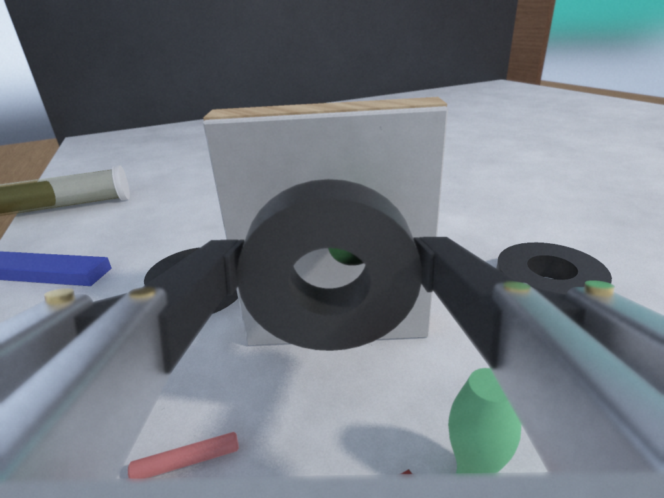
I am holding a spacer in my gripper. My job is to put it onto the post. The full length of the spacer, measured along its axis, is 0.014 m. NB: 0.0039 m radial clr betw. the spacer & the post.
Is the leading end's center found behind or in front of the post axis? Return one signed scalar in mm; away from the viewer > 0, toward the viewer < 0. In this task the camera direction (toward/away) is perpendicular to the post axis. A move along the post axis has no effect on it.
3.4

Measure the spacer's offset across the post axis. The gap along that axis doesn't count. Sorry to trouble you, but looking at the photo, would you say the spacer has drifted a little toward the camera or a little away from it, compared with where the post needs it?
away

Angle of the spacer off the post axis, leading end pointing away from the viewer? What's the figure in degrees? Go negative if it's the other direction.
-1

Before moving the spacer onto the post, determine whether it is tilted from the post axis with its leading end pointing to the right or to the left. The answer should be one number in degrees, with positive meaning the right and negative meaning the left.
0
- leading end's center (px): [329, 257]
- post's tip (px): [353, 243]
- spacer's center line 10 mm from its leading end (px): [329, 275]
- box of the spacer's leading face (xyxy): [245, 179, 413, 321]
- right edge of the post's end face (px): [378, 242]
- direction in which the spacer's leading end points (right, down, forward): [-0.01, -0.52, 0.86]
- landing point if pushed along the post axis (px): [329, 254]
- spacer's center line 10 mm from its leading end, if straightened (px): [329, 274]
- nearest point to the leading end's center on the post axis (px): [353, 247]
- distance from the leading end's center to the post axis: 8.7 mm
